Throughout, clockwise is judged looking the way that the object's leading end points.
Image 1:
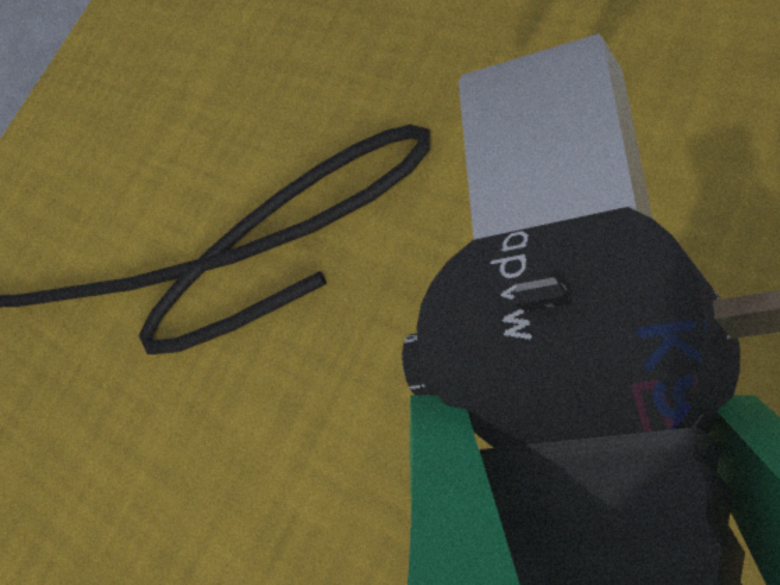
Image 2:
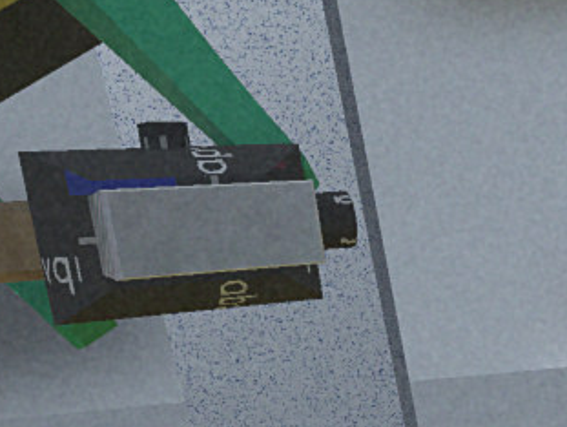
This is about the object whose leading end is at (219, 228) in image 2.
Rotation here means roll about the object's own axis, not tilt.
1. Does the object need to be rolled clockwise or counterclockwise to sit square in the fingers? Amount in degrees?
clockwise, 31°

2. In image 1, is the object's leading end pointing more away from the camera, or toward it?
away

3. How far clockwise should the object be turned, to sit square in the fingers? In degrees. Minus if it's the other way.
31
